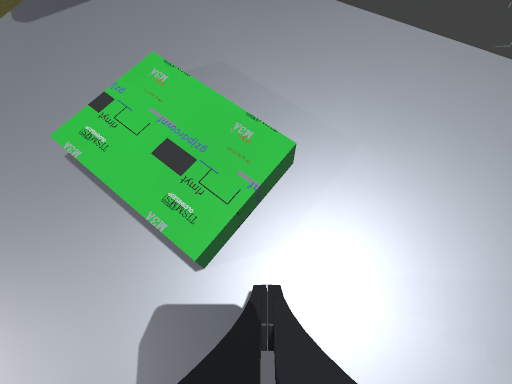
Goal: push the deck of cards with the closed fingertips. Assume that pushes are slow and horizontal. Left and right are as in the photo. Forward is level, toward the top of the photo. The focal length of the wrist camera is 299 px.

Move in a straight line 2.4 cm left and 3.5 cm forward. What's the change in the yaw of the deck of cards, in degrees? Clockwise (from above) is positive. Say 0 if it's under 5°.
0
